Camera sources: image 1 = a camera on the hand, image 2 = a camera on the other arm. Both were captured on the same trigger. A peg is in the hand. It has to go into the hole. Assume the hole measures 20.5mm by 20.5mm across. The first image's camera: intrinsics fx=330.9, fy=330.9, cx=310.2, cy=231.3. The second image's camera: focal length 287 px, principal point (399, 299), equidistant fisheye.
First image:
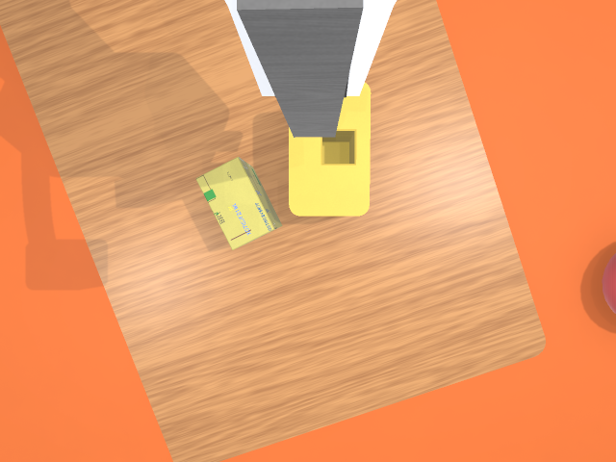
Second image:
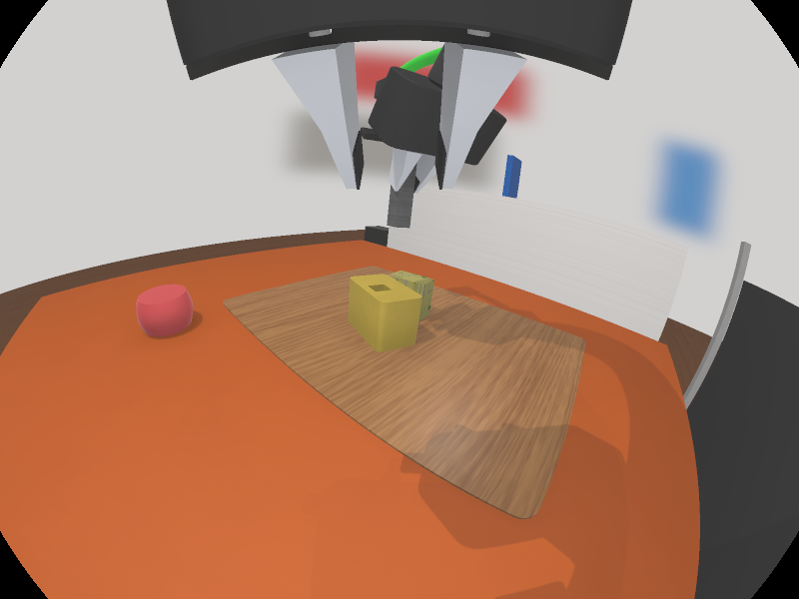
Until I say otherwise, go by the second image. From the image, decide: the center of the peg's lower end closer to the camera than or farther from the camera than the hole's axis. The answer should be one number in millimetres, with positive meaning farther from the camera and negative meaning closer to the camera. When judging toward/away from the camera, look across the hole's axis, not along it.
7.4

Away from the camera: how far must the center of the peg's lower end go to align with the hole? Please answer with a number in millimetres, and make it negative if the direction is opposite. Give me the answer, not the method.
-7.4

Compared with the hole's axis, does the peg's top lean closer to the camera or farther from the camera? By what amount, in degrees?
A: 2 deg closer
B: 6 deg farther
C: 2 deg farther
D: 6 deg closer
C

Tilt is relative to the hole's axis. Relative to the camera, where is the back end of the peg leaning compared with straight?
Away from the camera

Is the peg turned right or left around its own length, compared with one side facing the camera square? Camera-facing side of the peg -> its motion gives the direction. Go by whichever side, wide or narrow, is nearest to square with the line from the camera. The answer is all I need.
right
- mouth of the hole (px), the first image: (338, 147)
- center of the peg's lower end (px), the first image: (314, 115)
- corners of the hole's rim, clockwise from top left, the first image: (322, 130), (355, 130), (354, 163), (322, 163)
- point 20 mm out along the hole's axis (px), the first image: (341, 140)
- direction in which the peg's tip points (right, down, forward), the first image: [0.03, -0.10, 0.99]
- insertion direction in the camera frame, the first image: [0.02, -0.06, 1.00]
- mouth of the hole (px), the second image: (379, 287)
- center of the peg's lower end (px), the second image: (398, 226)
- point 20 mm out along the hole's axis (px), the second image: (381, 269)
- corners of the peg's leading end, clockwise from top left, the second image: (386, 225), (400, 225), (409, 228), (395, 227)
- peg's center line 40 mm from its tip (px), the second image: (402, 189)
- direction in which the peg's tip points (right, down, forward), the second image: [-0.10, 0.94, 0.33]
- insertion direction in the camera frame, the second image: [-0.11, 0.93, 0.36]
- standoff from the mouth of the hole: 67.3 mm
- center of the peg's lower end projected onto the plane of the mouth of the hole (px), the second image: (391, 286)
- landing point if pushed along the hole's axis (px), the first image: (314, 146)
